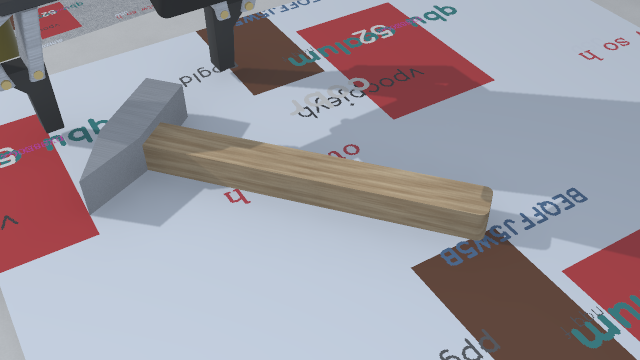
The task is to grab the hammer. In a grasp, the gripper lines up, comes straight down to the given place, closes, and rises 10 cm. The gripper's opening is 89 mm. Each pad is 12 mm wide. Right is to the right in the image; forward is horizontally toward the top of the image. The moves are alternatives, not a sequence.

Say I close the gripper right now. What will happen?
The fingers miss it, and close on air.

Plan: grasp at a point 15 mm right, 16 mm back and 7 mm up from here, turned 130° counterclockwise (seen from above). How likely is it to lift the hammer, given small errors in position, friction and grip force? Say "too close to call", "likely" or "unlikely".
likely

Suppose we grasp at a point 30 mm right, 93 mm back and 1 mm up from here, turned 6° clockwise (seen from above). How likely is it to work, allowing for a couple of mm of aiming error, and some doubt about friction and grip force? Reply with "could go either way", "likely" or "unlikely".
unlikely

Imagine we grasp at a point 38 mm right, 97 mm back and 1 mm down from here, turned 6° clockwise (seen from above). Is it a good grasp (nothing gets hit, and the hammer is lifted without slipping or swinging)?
No.

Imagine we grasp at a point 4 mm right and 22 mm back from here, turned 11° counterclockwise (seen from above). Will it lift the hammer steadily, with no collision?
No

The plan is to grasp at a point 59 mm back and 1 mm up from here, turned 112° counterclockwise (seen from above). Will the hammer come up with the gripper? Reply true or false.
true
